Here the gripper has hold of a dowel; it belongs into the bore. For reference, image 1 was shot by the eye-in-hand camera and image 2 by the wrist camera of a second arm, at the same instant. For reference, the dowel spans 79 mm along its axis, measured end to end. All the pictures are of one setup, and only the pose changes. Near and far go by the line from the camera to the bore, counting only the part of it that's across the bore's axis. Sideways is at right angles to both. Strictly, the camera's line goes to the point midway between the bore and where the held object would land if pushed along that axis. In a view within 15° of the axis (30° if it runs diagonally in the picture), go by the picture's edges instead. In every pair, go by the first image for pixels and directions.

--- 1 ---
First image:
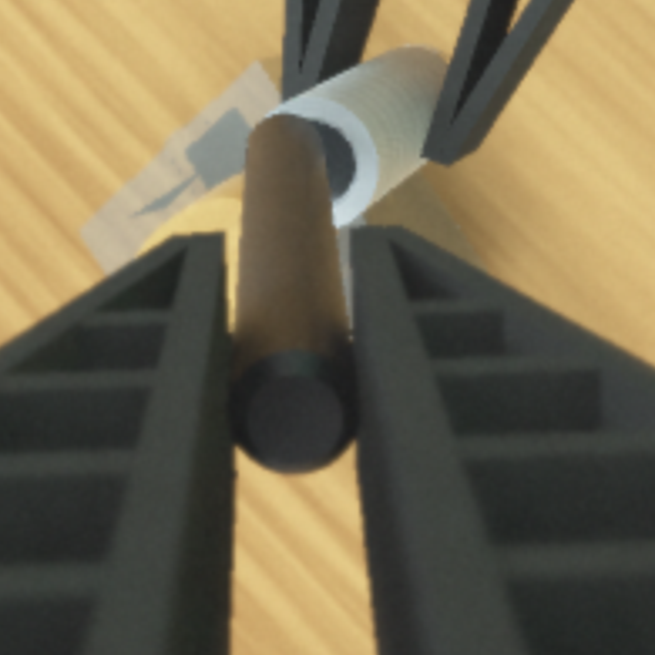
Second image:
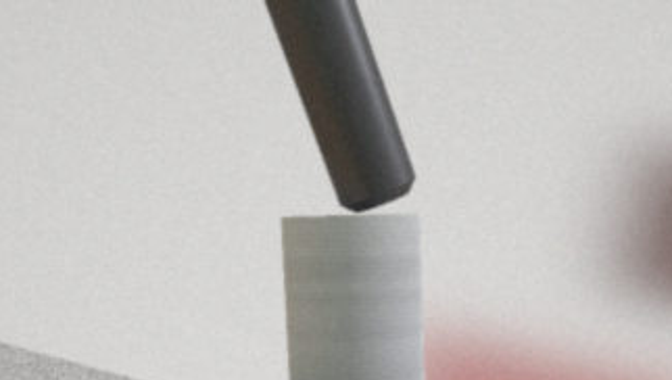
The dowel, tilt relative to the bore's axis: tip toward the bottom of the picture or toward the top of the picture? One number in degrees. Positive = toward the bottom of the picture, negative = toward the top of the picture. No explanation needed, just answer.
-11

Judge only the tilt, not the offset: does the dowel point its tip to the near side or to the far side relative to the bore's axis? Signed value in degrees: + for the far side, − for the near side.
17

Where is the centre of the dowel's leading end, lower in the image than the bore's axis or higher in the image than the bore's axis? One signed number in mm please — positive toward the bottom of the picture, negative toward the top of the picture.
-2.9

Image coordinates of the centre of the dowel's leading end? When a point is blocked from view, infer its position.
[284, 149]

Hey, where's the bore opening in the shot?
[313, 164]

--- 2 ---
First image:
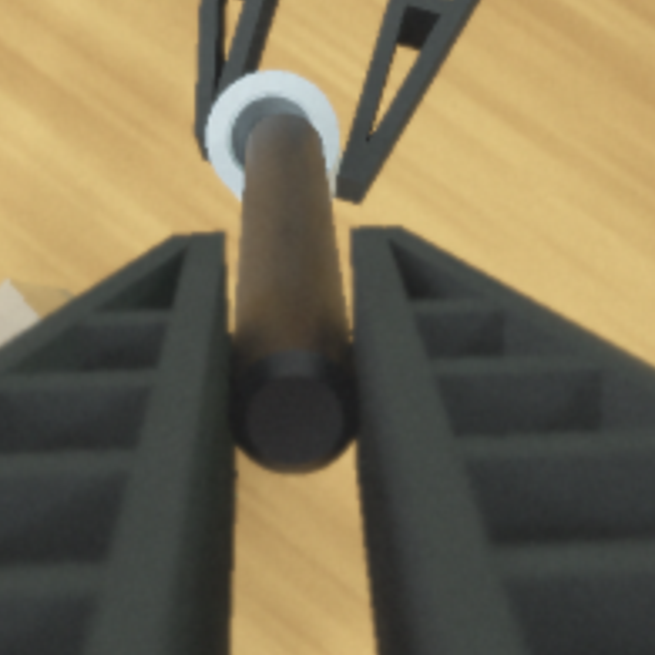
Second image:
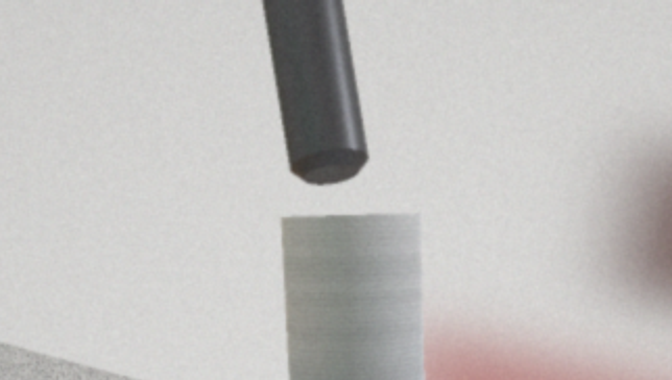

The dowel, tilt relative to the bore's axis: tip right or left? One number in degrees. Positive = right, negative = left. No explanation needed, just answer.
-3

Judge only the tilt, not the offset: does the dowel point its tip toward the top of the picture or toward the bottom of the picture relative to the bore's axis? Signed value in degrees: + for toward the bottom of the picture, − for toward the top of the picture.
-17

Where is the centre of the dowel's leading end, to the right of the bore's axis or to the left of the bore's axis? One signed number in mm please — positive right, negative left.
1.4

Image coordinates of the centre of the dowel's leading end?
[284, 149]

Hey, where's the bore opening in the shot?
[272, 137]

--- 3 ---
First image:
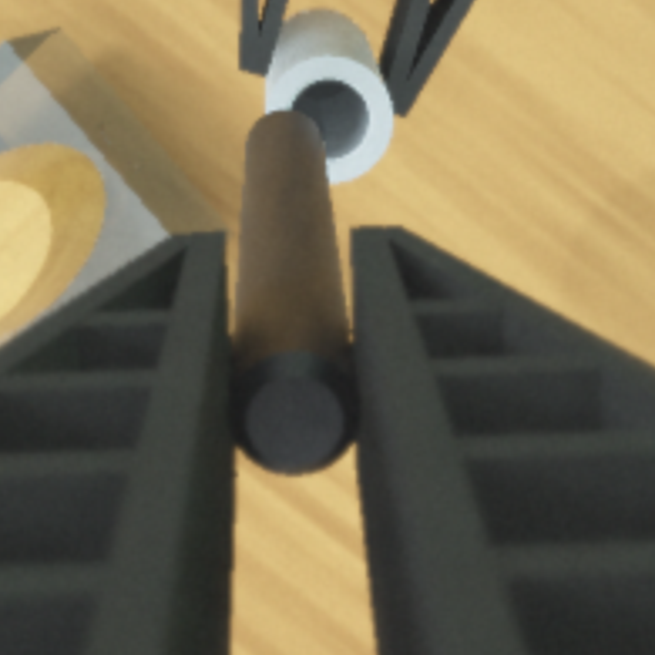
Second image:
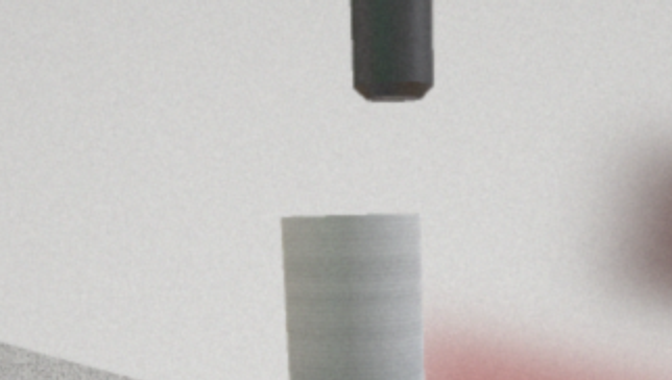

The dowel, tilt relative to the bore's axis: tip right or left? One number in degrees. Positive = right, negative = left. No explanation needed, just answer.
0

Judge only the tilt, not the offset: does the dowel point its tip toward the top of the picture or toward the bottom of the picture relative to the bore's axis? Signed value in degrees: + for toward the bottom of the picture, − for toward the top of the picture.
0

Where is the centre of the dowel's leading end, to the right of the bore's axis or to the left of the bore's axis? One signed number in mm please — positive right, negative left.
-5.0

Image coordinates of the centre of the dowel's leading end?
[284, 145]

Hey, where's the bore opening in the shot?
[329, 120]

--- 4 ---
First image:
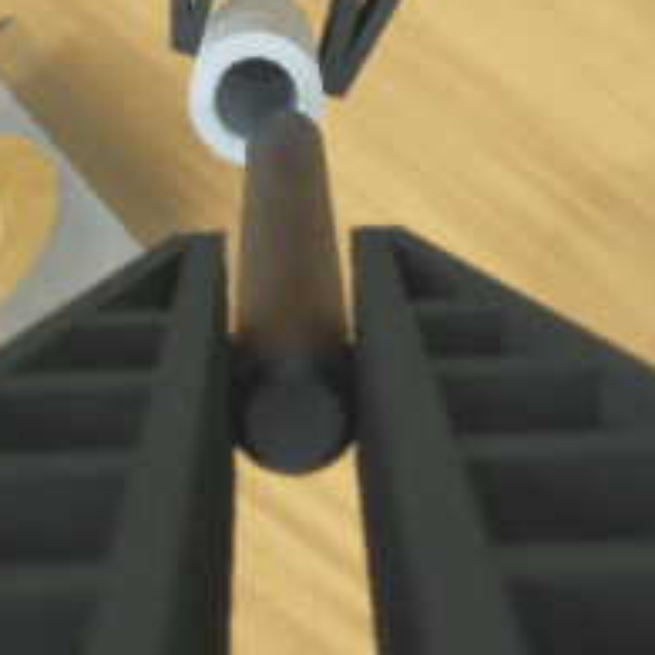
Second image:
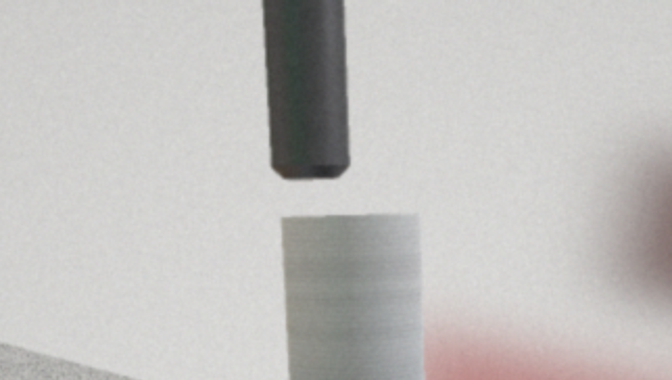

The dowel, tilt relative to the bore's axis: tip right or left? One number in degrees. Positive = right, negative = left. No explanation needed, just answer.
0

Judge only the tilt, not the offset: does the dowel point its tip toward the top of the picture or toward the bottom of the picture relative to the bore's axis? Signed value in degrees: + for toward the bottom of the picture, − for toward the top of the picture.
0

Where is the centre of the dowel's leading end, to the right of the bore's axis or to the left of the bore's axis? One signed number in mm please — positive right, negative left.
2.9

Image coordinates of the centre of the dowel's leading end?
[284, 144]

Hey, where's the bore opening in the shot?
[256, 100]

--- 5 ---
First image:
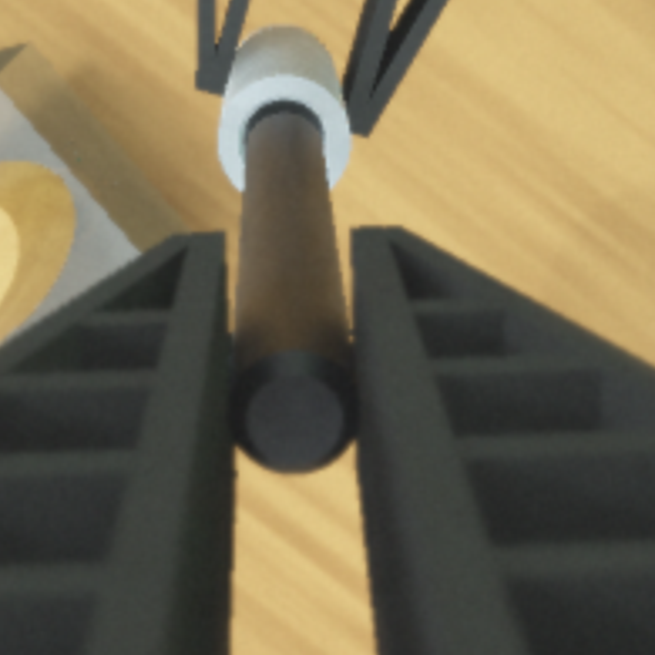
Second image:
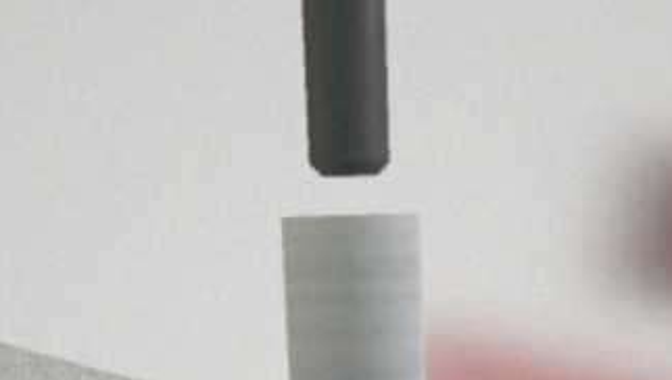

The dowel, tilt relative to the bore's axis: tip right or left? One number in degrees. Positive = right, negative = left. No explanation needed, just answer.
0

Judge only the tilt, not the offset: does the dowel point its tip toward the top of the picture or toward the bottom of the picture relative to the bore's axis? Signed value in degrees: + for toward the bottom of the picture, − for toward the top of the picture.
0

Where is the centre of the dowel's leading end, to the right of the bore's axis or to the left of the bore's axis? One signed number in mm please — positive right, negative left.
0.0

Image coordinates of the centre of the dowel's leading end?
[284, 149]

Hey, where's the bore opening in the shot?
[284, 142]

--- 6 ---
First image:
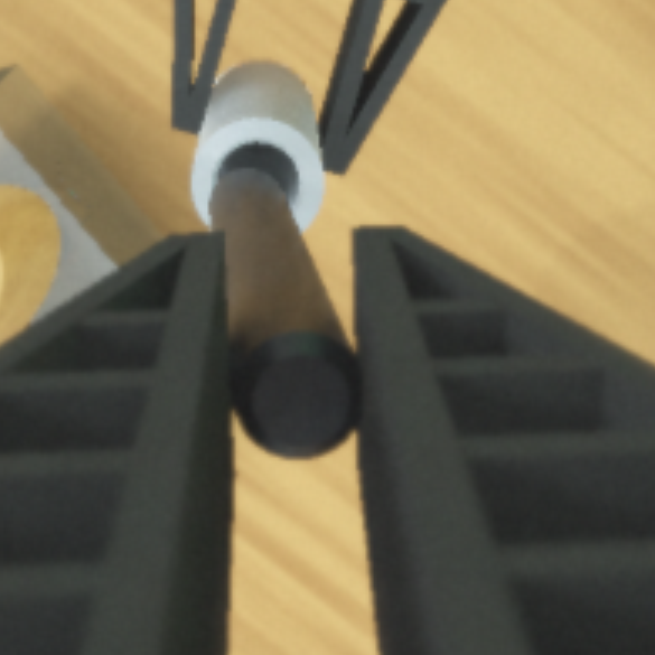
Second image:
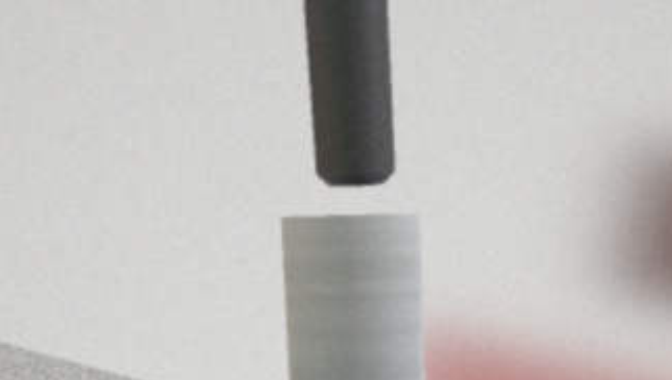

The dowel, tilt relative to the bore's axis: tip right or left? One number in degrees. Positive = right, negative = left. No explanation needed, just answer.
-3

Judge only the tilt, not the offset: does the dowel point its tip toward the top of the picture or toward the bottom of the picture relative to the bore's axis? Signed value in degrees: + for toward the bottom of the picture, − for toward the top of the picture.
5

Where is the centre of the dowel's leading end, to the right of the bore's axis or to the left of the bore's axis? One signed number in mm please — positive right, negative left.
-1.1

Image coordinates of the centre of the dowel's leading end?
[246, 205]

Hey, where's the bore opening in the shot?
[257, 184]
